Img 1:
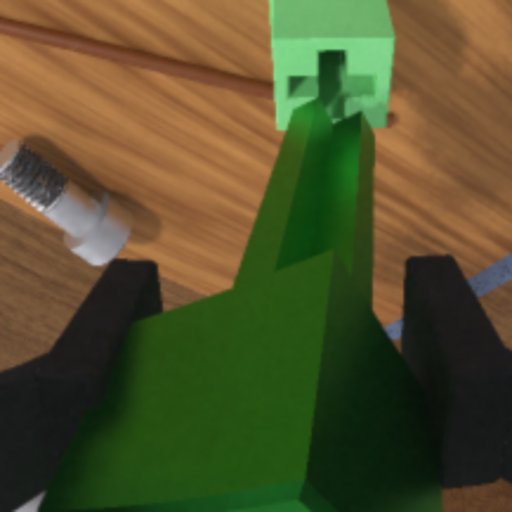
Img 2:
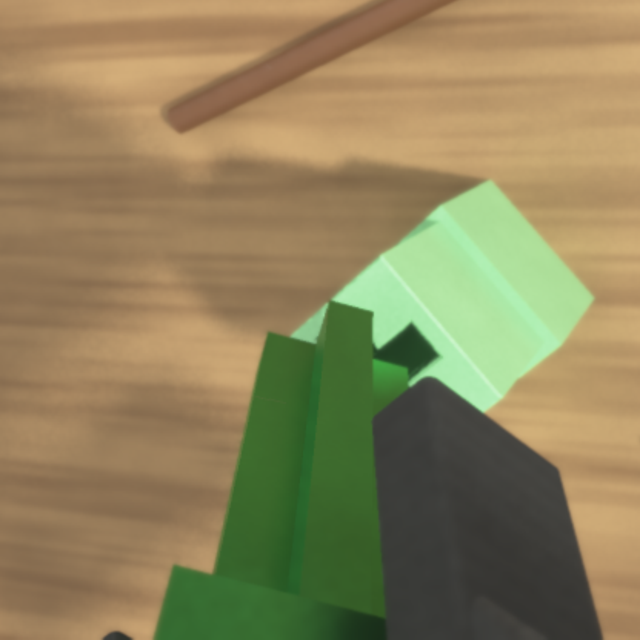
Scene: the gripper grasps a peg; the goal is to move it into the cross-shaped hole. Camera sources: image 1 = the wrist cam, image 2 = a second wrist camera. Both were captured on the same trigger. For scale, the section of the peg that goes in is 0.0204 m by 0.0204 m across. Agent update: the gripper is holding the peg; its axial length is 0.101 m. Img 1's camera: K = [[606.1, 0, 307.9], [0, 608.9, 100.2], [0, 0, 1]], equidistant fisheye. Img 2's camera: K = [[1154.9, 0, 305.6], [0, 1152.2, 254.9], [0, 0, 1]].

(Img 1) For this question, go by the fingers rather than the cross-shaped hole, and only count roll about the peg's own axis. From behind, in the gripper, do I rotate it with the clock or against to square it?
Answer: with
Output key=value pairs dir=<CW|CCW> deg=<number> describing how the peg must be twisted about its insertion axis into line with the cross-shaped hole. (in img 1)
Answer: dir=CW deg=29
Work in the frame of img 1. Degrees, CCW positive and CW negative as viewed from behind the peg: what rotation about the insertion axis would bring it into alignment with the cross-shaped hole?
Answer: -29°
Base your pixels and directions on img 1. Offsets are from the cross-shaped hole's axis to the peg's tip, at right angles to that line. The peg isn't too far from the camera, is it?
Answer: Yes, it is.
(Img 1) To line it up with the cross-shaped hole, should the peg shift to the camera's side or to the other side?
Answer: the camera's side
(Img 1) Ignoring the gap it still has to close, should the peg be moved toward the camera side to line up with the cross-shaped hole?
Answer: Yes
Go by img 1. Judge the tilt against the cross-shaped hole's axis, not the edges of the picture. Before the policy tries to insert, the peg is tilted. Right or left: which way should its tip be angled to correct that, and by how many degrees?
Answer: Left, 5 degrees
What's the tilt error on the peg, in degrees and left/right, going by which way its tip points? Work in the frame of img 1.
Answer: 5° right
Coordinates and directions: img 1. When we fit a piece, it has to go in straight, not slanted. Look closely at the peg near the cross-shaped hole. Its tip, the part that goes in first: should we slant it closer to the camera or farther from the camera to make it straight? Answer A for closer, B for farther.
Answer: A
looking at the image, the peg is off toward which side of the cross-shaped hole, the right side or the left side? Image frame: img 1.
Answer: the left side
